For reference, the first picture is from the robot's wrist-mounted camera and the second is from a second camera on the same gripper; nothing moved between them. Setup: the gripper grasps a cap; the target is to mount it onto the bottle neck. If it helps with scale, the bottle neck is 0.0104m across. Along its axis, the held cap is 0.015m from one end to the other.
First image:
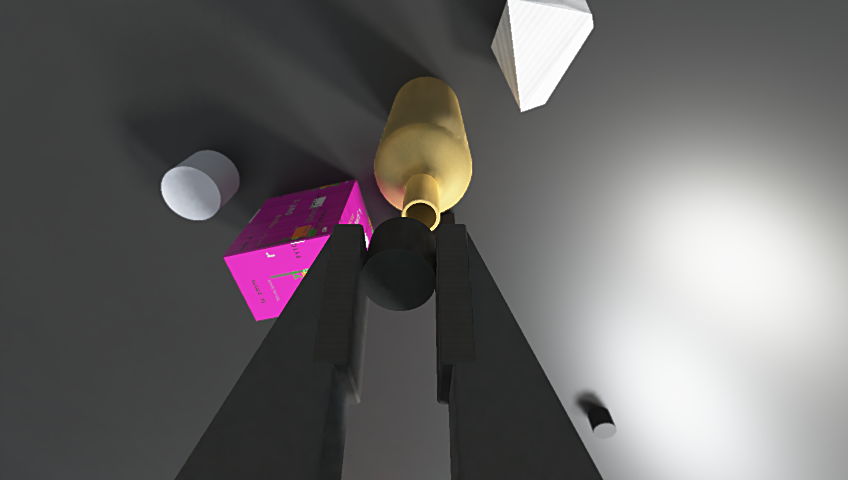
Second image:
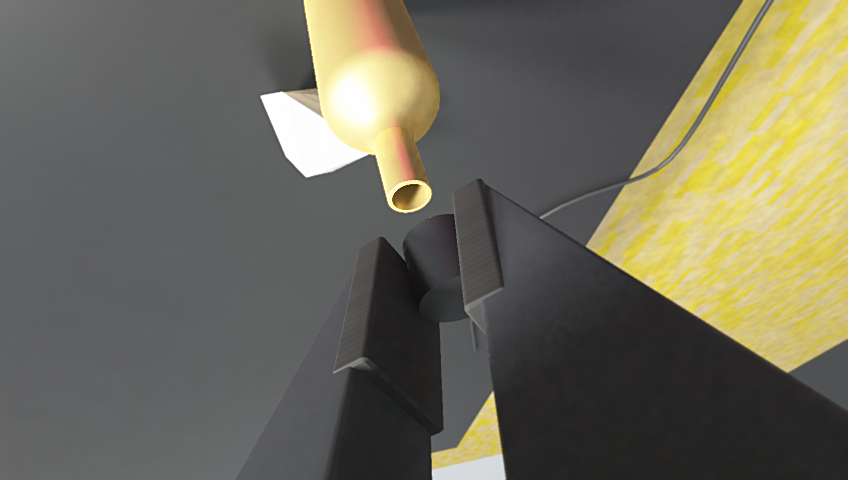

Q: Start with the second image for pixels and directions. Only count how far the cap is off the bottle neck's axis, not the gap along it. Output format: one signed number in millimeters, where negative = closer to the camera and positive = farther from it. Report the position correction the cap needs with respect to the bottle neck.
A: 1.7
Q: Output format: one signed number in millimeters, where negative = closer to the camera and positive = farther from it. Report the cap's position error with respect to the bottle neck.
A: -1.7
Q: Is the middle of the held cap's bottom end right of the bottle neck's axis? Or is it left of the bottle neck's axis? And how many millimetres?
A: 3.4 mm right
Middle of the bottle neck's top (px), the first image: x=420, y=217
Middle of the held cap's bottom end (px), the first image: x=403, y=245
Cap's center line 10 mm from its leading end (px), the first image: x=400, y=268
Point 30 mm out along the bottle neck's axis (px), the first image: x=417, y=278
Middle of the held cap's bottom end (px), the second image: x=439, y=239
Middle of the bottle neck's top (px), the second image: x=410, y=197
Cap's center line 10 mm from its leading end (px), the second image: x=453, y=278
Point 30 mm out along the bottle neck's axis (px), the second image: x=443, y=308
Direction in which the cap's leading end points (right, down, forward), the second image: [-0.24, -0.75, 0.62]
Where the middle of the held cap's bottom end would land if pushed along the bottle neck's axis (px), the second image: x=422, y=188
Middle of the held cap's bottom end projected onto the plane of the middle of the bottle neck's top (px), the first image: x=406, y=218
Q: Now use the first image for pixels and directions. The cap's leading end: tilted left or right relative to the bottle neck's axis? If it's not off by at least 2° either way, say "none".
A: none
